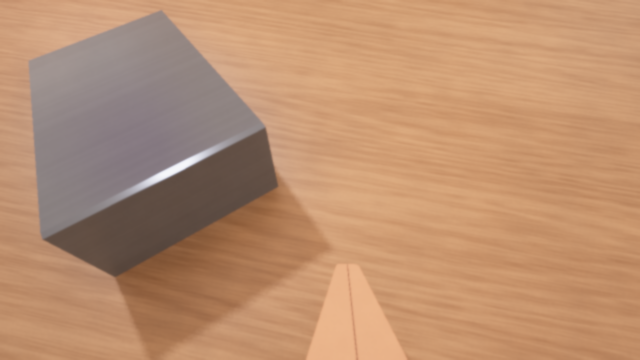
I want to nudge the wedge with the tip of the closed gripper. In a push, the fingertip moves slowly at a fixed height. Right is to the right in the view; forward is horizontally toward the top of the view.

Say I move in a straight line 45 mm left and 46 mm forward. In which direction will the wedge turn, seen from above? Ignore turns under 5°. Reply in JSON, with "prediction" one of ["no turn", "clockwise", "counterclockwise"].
{"prediction": "counterclockwise"}

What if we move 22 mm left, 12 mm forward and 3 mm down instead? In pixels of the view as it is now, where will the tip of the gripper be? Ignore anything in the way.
(264, 230)

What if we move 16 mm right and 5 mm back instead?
(410, 288)

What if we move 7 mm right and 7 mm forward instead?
(373, 242)

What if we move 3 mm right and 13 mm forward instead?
(356, 220)
